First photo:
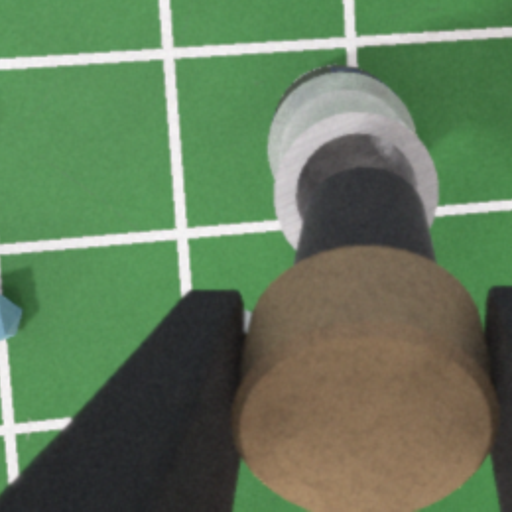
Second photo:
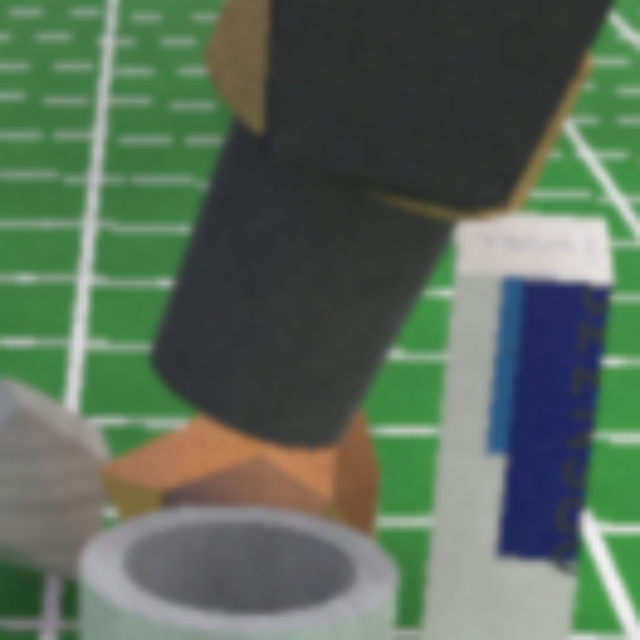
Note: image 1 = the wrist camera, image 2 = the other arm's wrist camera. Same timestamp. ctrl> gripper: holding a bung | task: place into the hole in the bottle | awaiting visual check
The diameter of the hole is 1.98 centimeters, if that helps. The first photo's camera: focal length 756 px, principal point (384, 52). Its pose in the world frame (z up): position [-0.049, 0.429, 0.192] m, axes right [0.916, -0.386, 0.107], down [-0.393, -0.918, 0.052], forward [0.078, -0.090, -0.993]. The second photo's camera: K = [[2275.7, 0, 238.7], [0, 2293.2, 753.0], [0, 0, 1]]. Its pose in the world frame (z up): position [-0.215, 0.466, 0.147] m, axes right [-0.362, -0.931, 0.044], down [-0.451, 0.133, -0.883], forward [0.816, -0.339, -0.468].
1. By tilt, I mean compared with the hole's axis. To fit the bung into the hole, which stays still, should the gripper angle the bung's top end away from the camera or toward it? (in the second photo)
Angle the top end 5 degrees away from the camera.
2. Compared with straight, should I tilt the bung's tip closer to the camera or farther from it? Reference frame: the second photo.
Closer to the camera.
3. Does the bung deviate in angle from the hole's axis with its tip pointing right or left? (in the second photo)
Left
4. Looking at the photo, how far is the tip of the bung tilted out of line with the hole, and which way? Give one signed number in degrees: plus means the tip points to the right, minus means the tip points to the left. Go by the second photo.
-20°
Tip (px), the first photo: (365, 219)
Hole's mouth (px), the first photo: (357, 194)
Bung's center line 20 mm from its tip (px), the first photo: (365, 320)
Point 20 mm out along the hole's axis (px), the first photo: (367, 229)
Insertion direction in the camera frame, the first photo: [-0.11, -0.05, 0.99]
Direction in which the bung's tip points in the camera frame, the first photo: [-0.03, -0.39, 0.92]
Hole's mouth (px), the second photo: (239, 565)
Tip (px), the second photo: (247, 391)
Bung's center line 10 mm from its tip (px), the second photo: (296, 282)
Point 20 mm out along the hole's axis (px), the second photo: (250, 333)
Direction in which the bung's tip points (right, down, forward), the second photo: [-0.38, 0.77, 0.51]
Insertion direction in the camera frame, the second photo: [-0.04, 0.88, 0.47]
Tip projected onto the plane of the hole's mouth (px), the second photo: (239, 565)
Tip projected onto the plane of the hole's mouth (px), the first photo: (357, 194)
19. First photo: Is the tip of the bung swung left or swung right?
It's swung right.
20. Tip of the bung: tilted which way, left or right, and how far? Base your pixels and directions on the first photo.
4° to the right
